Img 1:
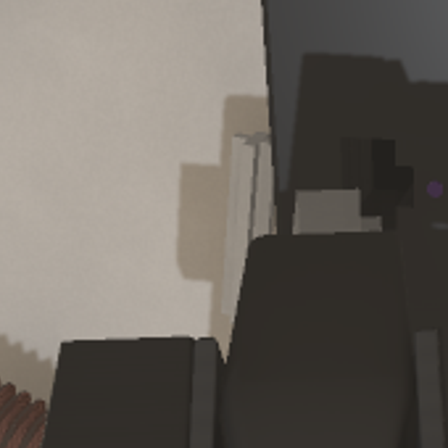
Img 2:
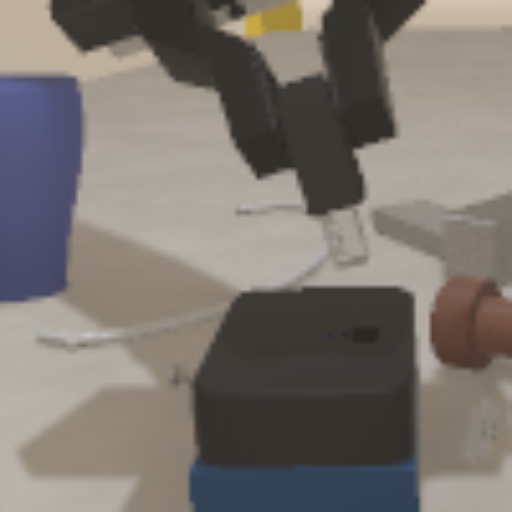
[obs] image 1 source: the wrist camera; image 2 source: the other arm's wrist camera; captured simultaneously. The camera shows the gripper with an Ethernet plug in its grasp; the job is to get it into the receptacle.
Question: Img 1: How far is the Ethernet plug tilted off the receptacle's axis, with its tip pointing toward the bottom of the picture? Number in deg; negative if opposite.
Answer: -2.6

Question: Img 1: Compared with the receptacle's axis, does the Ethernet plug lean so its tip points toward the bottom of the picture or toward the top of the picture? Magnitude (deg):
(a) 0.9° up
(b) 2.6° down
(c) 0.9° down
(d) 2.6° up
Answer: d

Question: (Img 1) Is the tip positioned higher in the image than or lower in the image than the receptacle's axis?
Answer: Higher

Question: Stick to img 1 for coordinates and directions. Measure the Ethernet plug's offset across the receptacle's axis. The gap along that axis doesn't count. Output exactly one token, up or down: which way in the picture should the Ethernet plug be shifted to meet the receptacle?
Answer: down

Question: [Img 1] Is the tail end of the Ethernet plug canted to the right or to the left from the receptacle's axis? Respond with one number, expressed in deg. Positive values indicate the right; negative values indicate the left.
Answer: +15.6
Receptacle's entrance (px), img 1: [368, 184]
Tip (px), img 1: [330, 238]
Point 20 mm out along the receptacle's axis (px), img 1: [322, 243]
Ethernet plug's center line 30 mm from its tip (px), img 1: [325, 387]
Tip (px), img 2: [357, 261]
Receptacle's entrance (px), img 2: [364, 335]
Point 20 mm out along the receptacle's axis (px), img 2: [361, 261]
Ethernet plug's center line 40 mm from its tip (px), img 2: [308, 109]
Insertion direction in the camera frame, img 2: [0.04, 0.94, 0.33]
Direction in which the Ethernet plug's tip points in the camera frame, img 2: [0.30, 0.92, 0.25]
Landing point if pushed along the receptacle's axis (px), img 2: [360, 336]
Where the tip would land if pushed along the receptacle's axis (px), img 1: [377, 178]

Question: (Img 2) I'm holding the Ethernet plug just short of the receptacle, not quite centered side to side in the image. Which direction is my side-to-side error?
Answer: Leftward.

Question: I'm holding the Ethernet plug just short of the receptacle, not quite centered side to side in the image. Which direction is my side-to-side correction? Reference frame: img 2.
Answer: Rightward.
